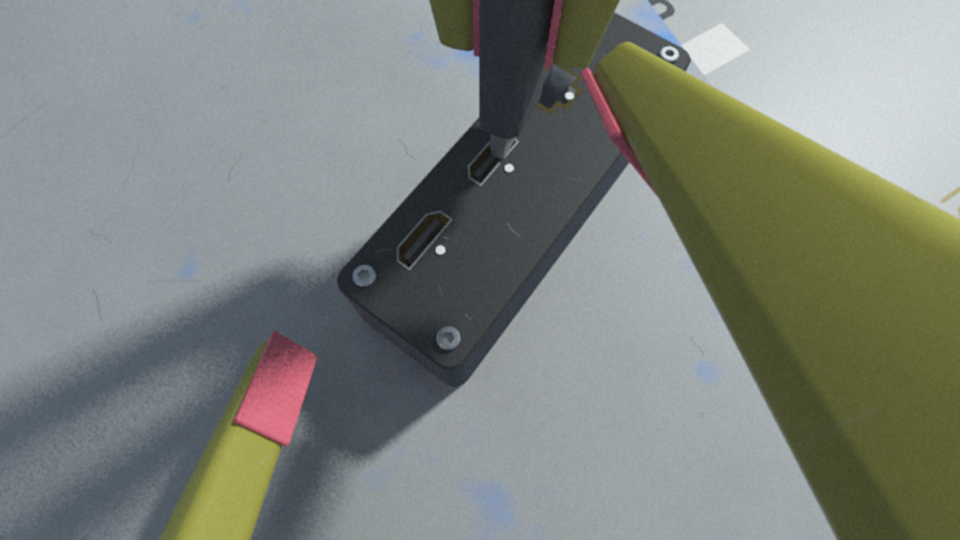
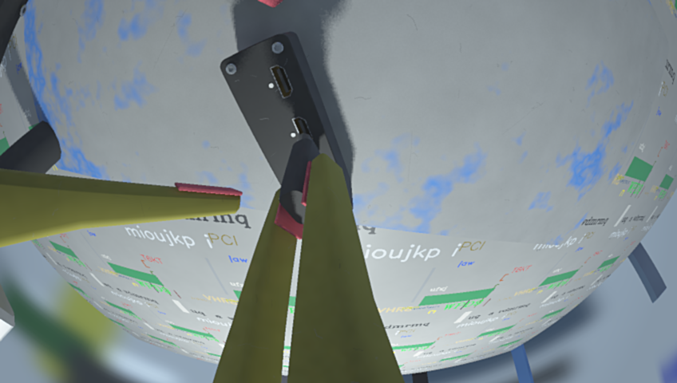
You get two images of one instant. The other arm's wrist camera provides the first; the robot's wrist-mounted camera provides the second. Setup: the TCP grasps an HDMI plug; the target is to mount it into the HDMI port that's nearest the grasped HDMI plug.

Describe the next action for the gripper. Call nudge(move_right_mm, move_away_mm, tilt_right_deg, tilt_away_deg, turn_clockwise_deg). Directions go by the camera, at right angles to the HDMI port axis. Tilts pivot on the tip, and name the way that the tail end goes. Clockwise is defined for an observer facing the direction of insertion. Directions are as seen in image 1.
nudge(-3.7, -6.6, 0, 0, 10)
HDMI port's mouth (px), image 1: (490, 157)
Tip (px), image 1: (507, 134)
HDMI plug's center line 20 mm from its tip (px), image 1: (513, 73)
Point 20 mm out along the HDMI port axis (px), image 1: (492, 99)
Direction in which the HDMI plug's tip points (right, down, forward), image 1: [0.00, 0.36, 0.93]
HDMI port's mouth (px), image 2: (303, 131)
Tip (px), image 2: (310, 144)
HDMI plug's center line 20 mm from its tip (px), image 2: (306, 167)
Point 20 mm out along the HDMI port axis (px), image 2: (298, 152)
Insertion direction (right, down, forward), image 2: [0.00, -0.63, 0.77]
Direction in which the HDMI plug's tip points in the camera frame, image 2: [0.00, -0.63, 0.77]
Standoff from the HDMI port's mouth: 0.0002 m
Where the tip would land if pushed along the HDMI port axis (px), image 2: (310, 144)
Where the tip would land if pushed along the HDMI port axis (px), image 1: (507, 134)
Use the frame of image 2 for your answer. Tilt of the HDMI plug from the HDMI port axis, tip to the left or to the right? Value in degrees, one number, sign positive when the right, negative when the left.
0
